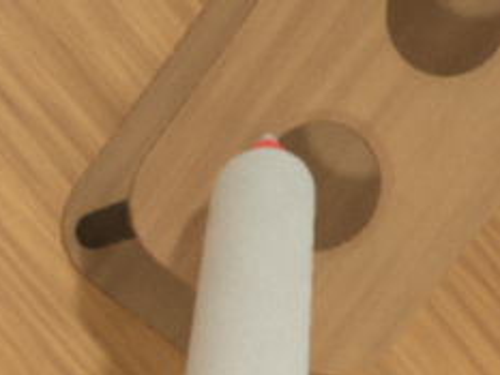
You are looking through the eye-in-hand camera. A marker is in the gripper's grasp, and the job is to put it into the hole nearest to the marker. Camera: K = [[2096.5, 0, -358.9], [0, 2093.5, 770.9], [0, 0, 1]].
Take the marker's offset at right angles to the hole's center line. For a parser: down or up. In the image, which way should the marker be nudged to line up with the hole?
down
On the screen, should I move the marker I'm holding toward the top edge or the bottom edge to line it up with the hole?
bottom
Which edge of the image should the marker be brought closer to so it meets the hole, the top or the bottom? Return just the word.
bottom
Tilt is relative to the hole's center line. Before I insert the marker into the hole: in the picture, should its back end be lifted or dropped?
Lifted
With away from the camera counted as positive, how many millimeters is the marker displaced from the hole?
-4.7 mm
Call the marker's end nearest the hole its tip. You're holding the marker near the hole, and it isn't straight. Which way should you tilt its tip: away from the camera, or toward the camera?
toward
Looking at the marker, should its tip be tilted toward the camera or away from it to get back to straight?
toward
